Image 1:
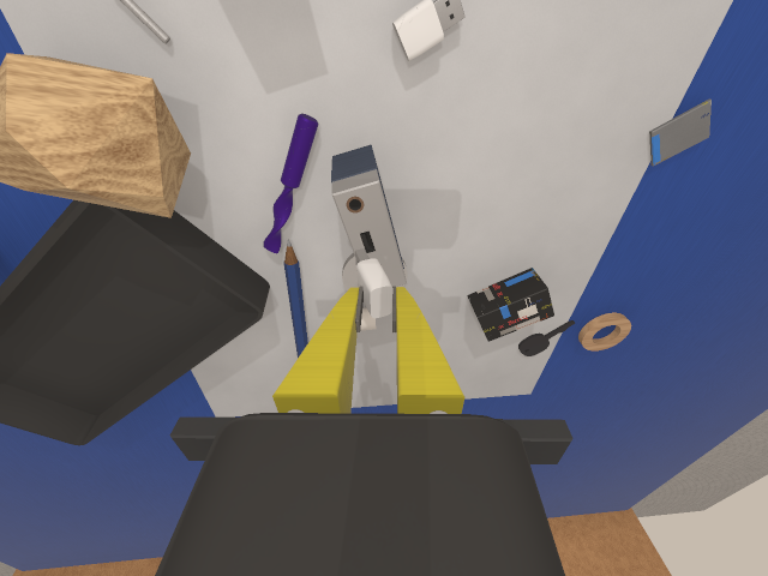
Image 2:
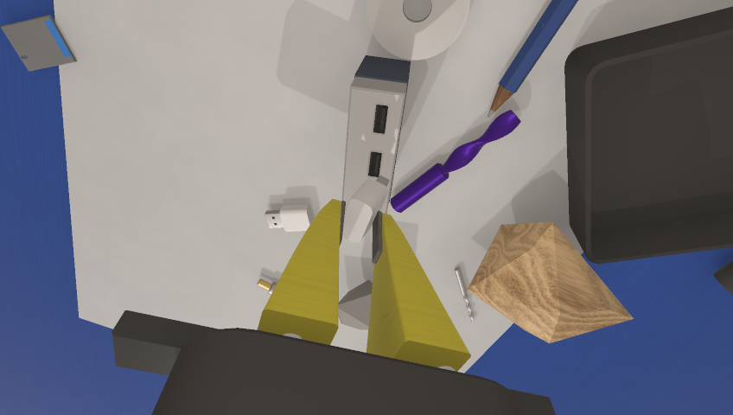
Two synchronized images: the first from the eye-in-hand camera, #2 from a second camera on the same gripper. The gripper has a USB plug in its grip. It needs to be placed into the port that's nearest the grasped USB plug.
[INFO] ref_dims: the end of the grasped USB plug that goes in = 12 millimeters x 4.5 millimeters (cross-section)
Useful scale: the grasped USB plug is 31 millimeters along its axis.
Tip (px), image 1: x=360, y=259
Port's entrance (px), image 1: x=367, y=242
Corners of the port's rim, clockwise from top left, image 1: x=359, y=233, x=369, y=230, x=375, y=251, x=366, y=253
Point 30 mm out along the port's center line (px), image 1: x=372, y=277
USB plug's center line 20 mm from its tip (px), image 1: x=373, y=285
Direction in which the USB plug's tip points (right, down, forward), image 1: [-0.33, -0.63, 0.70]
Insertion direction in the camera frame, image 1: [-0.10, -0.62, 0.77]
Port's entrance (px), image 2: x=374, y=164
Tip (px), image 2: x=380, y=189
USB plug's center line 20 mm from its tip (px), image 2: x=364, y=208
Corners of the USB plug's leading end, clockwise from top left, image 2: x=380, y=174, x=390, y=179, x=379, y=202, x=370, y=198
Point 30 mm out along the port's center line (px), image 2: x=366, y=199
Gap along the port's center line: 16.8 mm
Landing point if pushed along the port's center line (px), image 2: x=383, y=170
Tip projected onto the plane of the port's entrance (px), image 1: x=358, y=241
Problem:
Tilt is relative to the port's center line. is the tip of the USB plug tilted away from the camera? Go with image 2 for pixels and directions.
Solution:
yes
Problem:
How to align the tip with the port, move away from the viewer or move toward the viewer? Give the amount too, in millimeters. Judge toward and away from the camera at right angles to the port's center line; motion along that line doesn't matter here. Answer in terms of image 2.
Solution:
1.9 mm toward
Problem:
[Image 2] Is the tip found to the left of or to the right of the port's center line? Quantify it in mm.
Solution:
4.4 mm right
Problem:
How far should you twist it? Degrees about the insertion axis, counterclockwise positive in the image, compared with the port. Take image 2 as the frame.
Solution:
+13
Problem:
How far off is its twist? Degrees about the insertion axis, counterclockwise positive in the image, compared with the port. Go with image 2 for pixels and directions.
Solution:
-13
